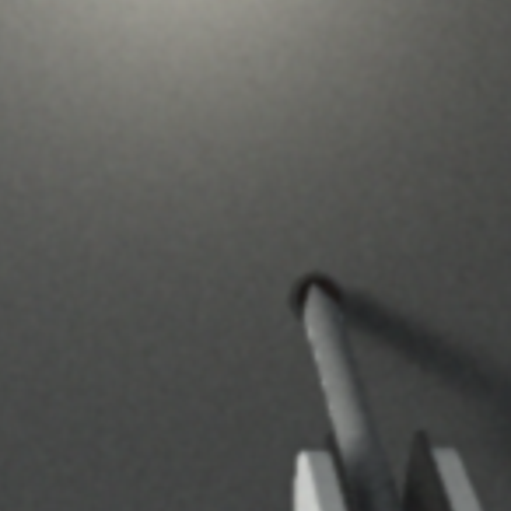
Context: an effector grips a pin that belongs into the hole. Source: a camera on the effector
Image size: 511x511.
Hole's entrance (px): (317, 300)
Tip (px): (313, 286)
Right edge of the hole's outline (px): (339, 303)
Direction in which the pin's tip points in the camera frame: [-0.03, -0.62, 0.78]
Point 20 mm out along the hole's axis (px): (275, 345)
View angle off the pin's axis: 32°
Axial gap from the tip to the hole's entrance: 0.3 mm
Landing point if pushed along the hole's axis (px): (314, 285)
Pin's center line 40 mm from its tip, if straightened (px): (218, 384)
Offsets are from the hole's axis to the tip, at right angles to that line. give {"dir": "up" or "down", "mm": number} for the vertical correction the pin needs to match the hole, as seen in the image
{"dir": "down", "mm": 2.0}
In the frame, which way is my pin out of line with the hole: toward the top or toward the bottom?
top
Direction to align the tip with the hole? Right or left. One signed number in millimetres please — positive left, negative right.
-0.6
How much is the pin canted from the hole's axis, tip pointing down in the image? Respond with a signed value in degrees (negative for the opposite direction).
-14
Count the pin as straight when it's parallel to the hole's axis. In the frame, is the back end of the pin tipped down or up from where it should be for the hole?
down
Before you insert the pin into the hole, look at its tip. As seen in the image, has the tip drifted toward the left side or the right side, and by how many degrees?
The left side, 24 degrees
